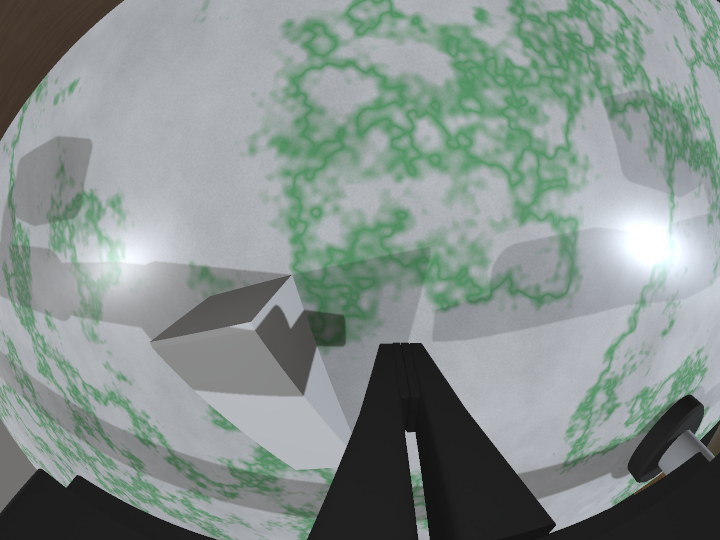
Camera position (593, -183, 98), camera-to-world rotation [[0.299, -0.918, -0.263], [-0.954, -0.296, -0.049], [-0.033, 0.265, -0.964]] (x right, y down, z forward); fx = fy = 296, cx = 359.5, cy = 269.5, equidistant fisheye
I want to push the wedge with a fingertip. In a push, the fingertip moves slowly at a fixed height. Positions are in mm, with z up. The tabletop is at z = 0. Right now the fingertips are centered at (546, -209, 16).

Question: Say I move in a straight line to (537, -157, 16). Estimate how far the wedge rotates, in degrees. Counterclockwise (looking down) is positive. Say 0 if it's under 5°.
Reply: 29
